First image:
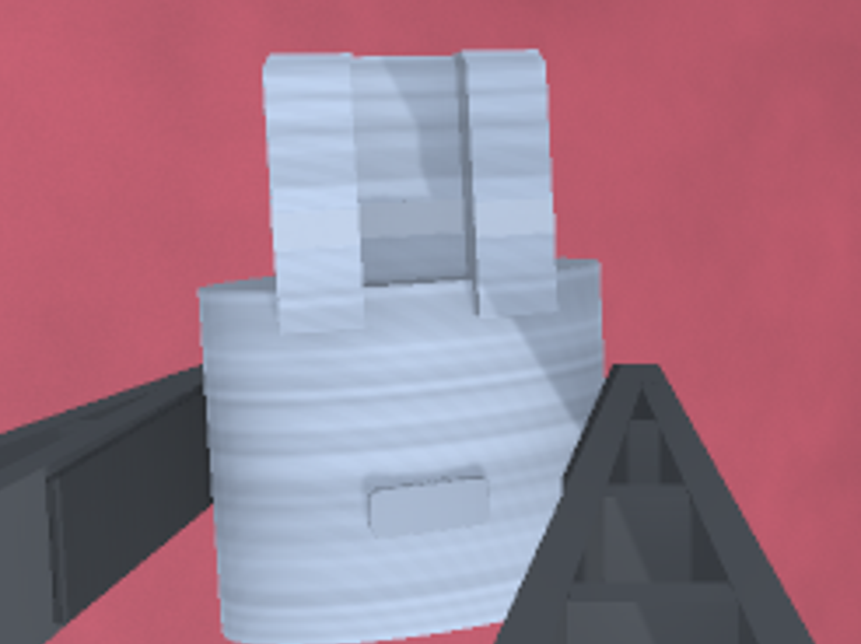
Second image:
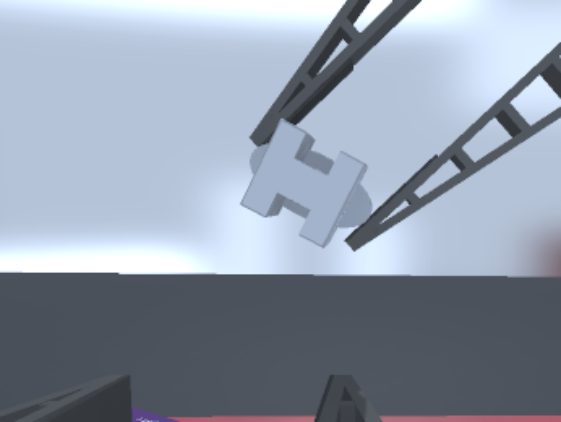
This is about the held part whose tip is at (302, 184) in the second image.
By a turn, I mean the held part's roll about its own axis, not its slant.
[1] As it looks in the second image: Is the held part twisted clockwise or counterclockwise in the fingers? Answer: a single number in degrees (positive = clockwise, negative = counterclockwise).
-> -20

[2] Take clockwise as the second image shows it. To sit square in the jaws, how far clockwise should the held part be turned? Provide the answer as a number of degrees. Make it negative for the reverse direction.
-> 20
